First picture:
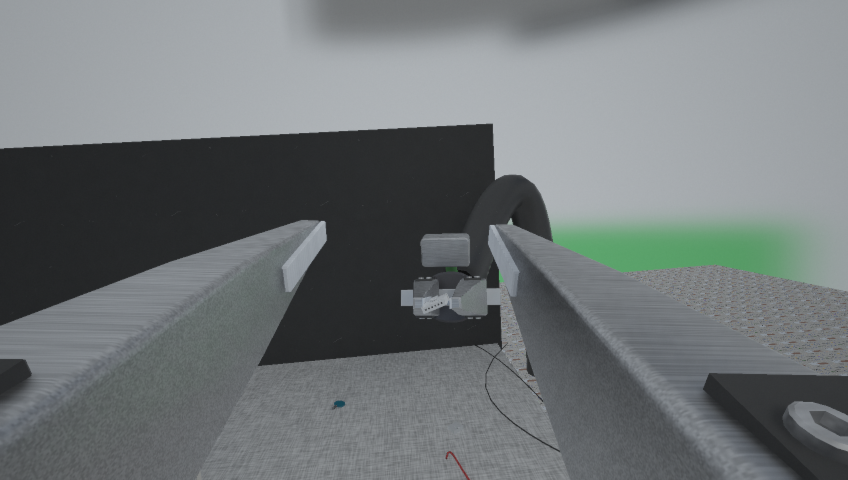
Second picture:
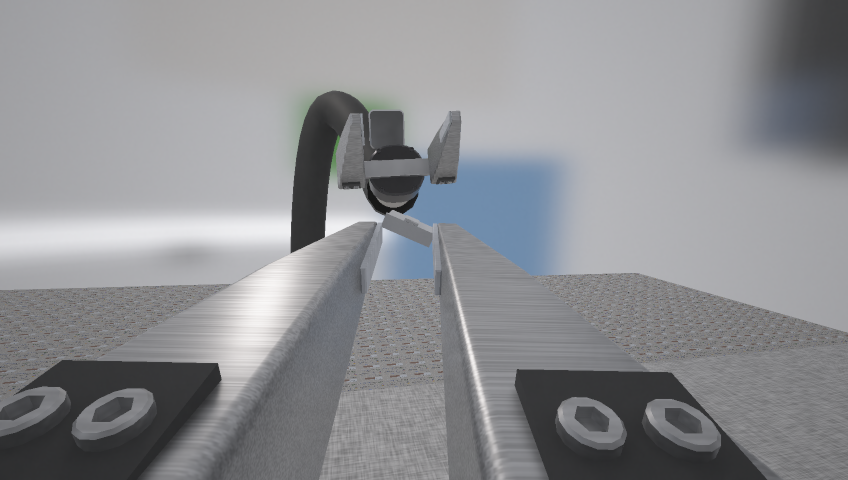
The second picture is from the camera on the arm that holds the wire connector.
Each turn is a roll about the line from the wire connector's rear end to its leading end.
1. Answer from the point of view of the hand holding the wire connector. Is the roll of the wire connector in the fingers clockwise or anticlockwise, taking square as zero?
Clockwise
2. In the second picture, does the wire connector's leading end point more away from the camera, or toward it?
Away
